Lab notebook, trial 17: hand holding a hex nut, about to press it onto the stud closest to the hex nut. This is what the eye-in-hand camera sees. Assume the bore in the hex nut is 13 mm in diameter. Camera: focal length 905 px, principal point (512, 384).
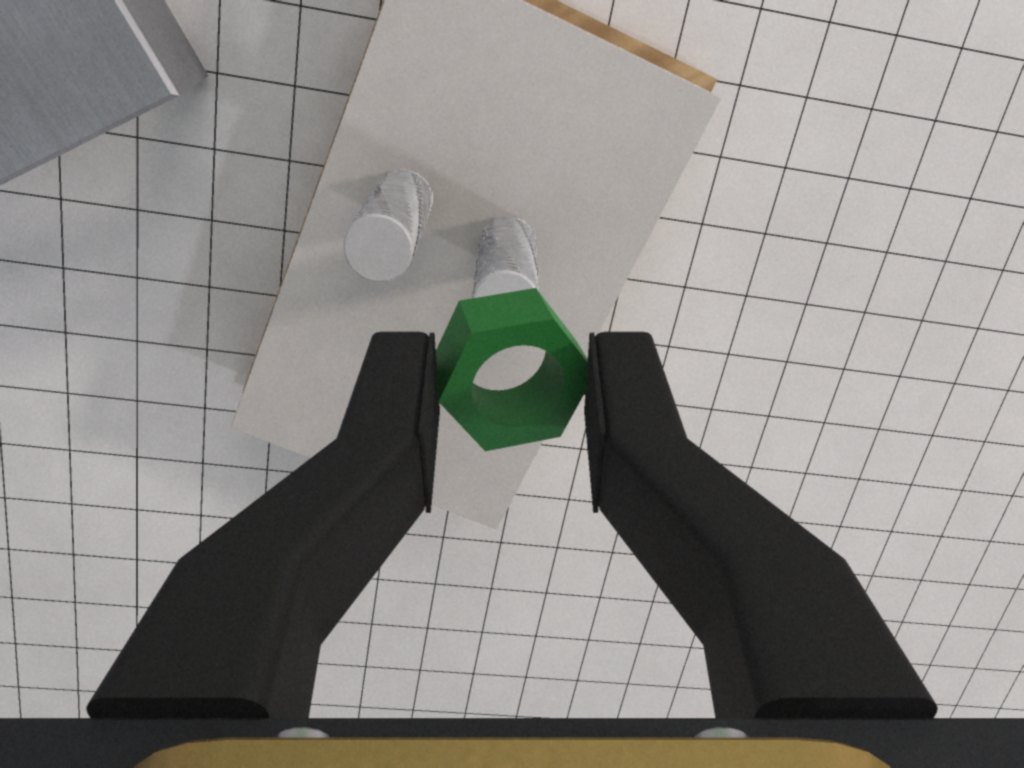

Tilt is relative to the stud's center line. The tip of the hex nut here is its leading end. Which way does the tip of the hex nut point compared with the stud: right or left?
Left
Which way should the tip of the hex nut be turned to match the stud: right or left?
Right
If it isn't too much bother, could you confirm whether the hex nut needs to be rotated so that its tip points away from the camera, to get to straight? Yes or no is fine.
Yes
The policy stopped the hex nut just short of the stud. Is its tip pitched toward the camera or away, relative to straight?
Its tip is pitched toward the camera.
